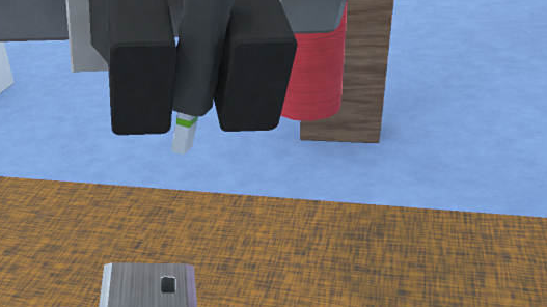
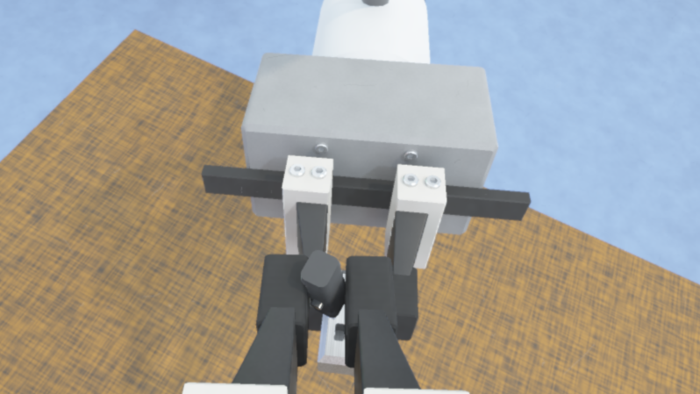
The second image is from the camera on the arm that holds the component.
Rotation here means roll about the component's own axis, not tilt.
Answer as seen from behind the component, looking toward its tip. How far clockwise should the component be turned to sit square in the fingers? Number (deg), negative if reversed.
-27

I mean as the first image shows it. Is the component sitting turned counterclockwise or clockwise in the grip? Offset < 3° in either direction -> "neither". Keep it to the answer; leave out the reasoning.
Clockwise

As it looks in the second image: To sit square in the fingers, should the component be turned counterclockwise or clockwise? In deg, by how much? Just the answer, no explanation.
27° counterclockwise

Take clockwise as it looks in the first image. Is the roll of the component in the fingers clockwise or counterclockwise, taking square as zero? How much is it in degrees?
27° clockwise
